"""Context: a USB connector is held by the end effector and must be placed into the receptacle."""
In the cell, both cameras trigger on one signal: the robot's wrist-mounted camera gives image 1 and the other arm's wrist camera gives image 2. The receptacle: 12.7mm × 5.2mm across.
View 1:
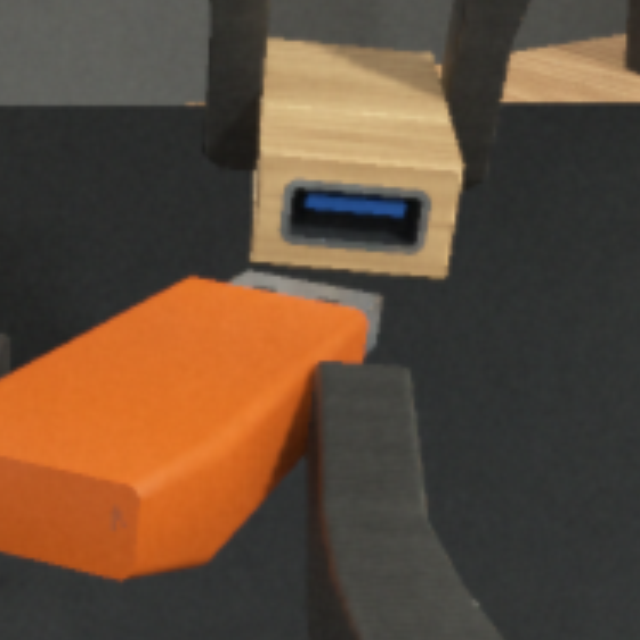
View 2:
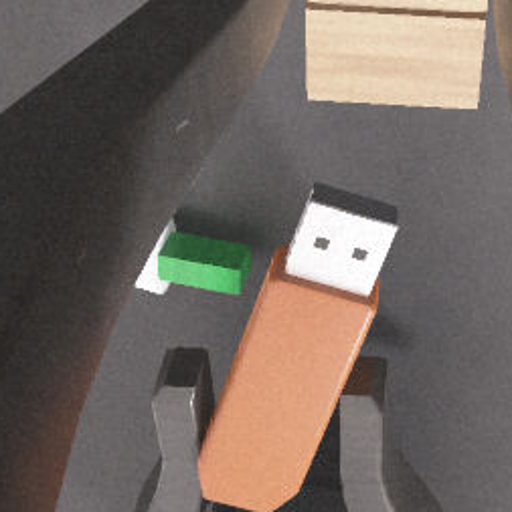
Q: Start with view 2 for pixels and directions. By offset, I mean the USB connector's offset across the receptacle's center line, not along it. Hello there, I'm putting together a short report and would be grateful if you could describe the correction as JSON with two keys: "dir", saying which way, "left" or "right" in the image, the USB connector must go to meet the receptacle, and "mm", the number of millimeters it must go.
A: {"dir": "right", "mm": 4.6}

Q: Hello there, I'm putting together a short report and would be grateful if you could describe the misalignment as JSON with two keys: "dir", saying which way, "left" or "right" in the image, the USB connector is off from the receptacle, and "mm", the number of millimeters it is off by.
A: {"dir": "left", "mm": 4.6}

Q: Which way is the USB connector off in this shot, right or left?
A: It's off to the left.

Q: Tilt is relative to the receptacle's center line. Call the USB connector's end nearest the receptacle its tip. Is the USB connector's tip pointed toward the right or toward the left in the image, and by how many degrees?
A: Toward the right, 18°

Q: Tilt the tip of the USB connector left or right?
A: Left

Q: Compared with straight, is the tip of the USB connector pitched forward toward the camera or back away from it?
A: The tip is pitched back away from the camera.

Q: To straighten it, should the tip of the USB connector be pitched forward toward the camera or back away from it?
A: The tip should be pitched forward toward the camera.
